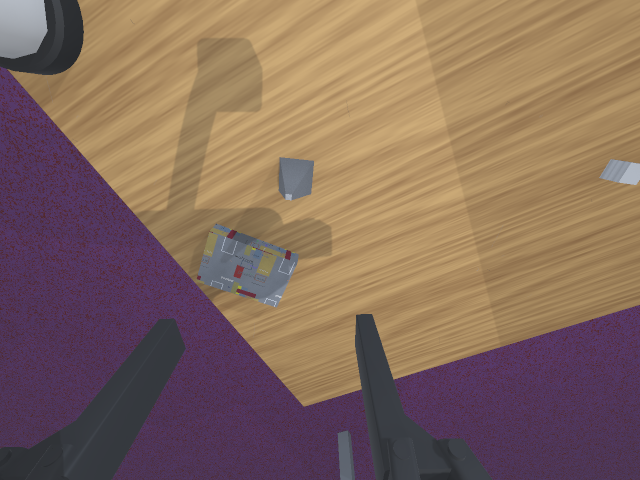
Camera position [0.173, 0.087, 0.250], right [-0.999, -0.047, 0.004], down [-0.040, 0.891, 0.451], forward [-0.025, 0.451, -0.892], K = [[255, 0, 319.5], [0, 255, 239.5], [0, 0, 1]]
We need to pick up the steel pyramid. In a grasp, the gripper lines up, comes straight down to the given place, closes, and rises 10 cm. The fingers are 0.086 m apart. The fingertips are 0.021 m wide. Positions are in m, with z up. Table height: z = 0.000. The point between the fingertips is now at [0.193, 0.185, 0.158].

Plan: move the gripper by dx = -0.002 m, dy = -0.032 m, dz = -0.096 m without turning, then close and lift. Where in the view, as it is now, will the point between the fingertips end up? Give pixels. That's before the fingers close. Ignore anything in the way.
[290, 205]

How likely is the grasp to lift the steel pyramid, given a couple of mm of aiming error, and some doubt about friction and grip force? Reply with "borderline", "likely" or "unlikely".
likely

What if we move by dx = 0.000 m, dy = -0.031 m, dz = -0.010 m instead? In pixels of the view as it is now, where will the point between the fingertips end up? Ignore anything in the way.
[268, 267]

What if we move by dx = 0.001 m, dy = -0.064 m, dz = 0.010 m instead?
[250, 219]

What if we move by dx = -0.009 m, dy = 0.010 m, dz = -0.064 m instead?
[295, 274]

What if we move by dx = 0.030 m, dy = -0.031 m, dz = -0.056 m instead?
[233, 226]

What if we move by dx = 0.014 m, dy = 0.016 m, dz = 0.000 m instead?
[241, 354]

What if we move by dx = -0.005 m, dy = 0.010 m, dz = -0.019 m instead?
[283, 320]

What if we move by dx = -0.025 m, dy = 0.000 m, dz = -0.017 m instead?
[318, 309]

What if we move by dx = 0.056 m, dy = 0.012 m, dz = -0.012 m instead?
[170, 328]
